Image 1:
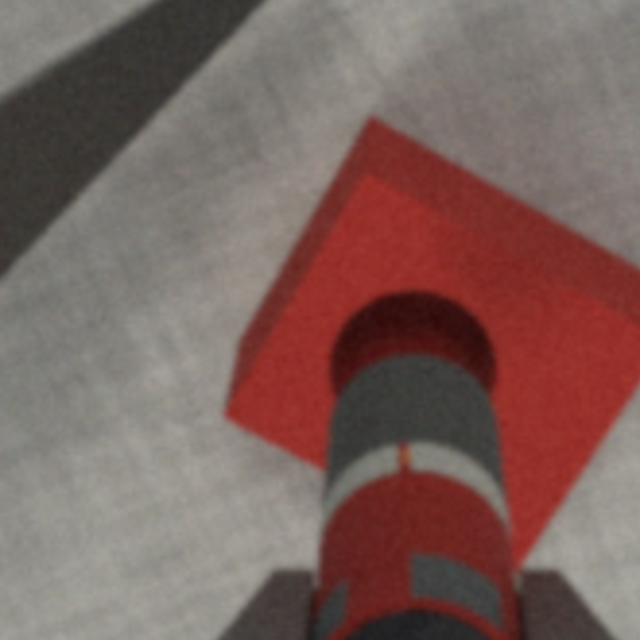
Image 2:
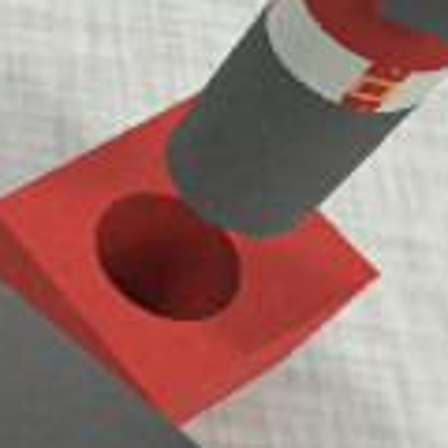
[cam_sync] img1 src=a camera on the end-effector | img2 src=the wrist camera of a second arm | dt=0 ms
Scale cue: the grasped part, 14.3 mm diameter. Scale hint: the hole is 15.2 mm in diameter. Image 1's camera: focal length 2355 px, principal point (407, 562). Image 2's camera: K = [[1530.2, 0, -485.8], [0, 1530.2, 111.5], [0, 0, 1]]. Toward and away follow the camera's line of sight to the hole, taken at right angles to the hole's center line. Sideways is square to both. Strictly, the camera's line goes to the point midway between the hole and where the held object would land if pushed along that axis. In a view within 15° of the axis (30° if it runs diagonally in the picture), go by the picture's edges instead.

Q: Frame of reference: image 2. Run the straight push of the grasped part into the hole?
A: Yes. It's lined up and straight, so slide it straight in.
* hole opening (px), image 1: (412, 370)
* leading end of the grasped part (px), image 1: (413, 433)
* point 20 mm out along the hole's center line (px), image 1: (413, 448)
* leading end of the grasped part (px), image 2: (238, 172)
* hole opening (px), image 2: (167, 255)
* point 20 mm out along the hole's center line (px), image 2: (254, 154)
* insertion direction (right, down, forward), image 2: [-0.05, 0.55, 0.83]
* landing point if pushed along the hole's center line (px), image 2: (167, 255)
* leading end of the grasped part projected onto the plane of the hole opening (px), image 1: (412, 370)
